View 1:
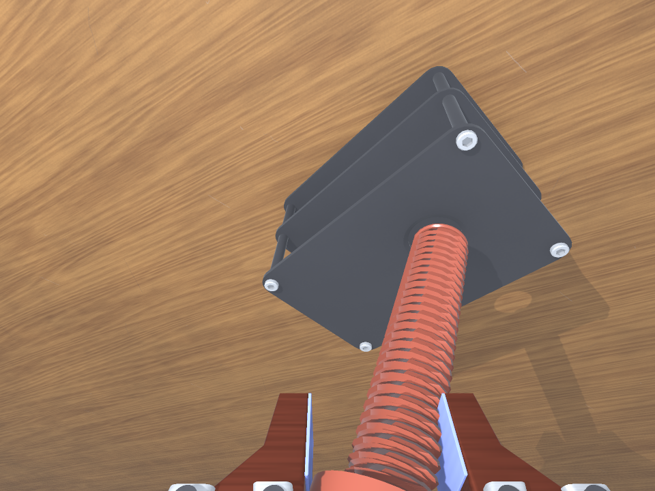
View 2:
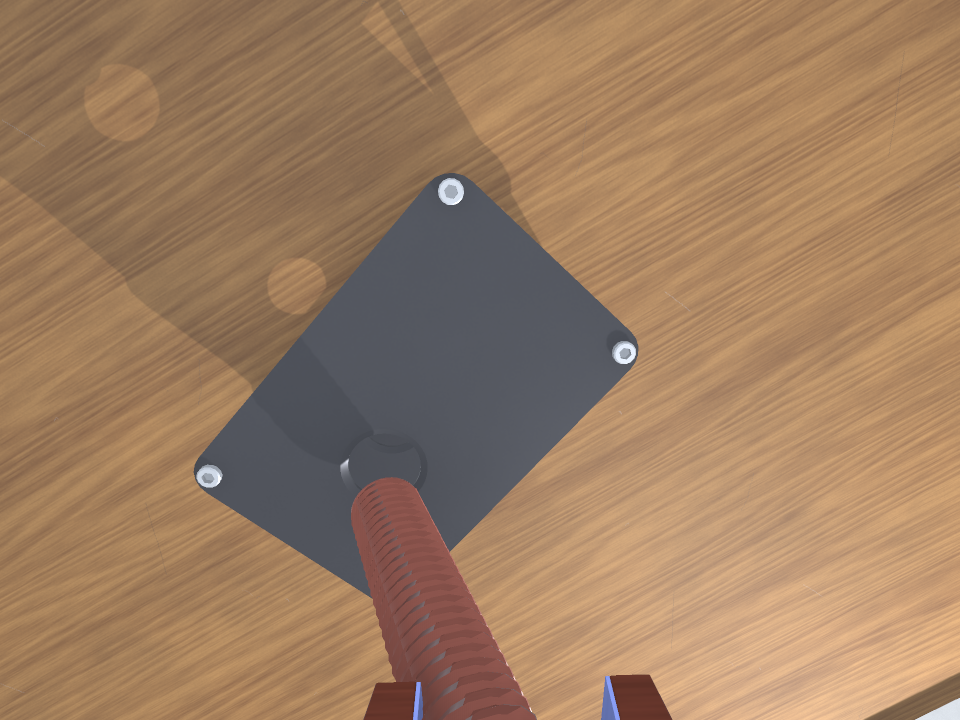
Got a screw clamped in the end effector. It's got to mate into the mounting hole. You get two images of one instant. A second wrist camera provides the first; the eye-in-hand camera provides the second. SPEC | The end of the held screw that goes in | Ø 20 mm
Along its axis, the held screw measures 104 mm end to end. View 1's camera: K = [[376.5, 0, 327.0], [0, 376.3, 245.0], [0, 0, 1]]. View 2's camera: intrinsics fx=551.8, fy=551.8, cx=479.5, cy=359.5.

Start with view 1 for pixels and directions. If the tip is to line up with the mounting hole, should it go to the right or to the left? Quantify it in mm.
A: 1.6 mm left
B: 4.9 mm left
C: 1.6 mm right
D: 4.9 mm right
A

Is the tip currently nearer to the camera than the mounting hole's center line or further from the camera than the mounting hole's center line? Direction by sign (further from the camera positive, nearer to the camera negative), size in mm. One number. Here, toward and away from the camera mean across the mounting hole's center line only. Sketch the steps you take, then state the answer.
View 1: tip at (440, 243), mounting hole at (435, 239)
View 2: tip at (385, 508), mounting hole at (384, 468)
Let g be the gap along the axis, d the offset away from view 1's camera, and s the offset to the right in view 1
s ≈ 1.6 mm
In view 1 it looks 2.0 mm out along the axis: 0.66 g + 0.75 d - 0.01 s = 2.0
In view 2 it looks 10.6 mm out along the axis: 0.48 g - 0.74 d + 0.47 s = 10.6
Solving: g = 10.5 mm, d = -6.5 mm
=> -6.5
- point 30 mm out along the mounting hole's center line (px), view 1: (447, 296)
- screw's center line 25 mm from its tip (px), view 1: (430, 292)
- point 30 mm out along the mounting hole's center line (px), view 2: (374, 529)
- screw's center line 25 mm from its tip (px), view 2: (407, 562)
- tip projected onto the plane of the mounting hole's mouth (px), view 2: (388, 488)
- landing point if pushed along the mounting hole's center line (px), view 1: (436, 226)

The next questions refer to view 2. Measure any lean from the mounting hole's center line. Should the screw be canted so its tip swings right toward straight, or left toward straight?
Right

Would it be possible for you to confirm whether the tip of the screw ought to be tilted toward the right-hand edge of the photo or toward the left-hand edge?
It ought to be tilted toward the right-hand edge.

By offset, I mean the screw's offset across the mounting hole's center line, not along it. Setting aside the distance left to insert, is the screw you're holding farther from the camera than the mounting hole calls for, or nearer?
Farther

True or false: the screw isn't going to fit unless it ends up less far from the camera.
True

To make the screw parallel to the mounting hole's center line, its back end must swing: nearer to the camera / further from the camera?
further
